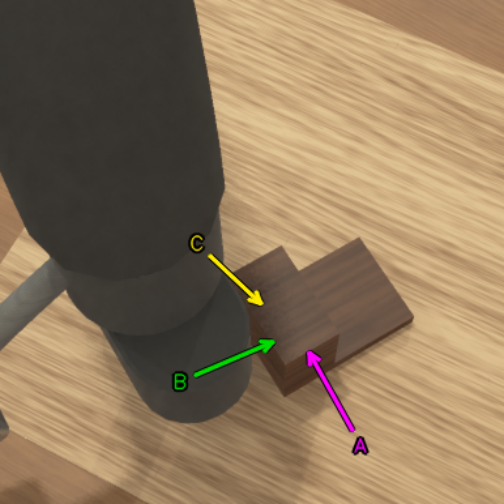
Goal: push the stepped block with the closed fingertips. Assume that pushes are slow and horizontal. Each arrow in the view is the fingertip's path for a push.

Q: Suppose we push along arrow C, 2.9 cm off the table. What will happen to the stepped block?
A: It slides, and turns counterclockwise by about 10° (seen from above).
